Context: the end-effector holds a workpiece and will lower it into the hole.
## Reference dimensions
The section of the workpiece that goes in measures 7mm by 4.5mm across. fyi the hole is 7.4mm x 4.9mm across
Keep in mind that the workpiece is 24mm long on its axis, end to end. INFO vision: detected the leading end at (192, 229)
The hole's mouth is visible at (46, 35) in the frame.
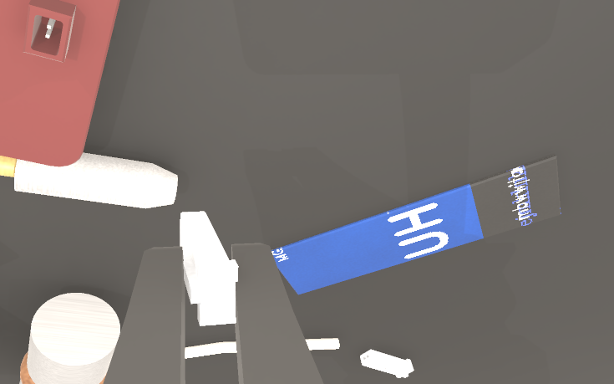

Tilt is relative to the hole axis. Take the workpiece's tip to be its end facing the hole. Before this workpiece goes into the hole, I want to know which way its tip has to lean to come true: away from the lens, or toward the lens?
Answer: Toward the lens
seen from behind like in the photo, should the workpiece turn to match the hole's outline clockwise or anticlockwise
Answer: clockwise
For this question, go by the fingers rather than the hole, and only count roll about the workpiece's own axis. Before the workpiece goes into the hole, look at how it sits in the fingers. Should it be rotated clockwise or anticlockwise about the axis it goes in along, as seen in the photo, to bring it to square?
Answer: It should be rotated anticlockwise.
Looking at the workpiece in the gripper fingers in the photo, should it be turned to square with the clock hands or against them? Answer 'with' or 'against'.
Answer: against
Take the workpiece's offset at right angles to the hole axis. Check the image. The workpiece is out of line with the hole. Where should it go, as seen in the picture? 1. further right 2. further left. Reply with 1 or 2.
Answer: 2
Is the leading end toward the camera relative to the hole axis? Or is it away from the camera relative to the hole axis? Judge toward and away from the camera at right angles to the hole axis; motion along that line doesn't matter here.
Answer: away
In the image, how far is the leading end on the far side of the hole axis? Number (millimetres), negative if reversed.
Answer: 17.1
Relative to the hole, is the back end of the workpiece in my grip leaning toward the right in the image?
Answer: Yes
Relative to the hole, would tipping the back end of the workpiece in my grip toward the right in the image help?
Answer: No
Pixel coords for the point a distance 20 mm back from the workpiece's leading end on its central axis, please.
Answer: (213, 282)
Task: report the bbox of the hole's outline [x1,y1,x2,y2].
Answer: [30, 14, 63, 56]
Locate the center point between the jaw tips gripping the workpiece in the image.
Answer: (207, 257)
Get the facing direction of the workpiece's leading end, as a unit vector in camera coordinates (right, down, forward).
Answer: [-0.20, -0.25, 0.95]
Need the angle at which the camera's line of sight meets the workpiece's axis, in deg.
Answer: 23 degrees
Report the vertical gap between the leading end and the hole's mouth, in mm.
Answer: 26.8 mm
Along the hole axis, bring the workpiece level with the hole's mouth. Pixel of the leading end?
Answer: (191, 131)
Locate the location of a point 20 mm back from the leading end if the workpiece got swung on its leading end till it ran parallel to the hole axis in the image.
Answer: (193, 334)
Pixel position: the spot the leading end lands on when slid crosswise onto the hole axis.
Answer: (11, 132)
